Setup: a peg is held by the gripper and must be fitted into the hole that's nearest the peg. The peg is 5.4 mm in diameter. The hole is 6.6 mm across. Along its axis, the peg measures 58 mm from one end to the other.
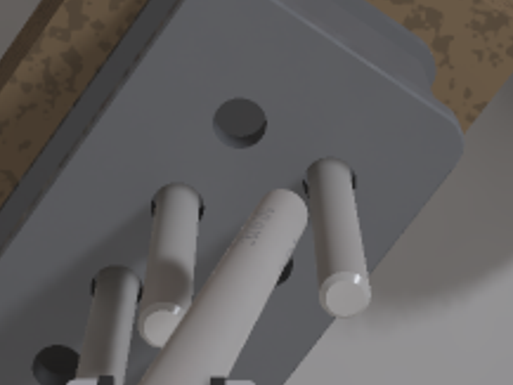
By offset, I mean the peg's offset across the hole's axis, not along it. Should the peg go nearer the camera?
No

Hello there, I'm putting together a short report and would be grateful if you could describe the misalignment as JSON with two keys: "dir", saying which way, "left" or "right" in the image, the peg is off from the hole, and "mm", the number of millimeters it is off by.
{"dir": "right", "mm": 5}

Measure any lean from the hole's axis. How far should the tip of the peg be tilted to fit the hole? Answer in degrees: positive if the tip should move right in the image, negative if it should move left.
-11.1°

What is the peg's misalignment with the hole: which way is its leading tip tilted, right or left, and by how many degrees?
Right, 11.1 degrees

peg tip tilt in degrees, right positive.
11.1

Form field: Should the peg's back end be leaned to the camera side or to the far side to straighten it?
The back end should be leaned 7.9° to the far side.

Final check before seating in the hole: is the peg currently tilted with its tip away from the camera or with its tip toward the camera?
It is tilted with its tip 7.9° away from the camera.

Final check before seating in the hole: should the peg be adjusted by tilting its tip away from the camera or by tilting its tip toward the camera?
It should be adjusted by tilting its tip 7.9° toward the camera.
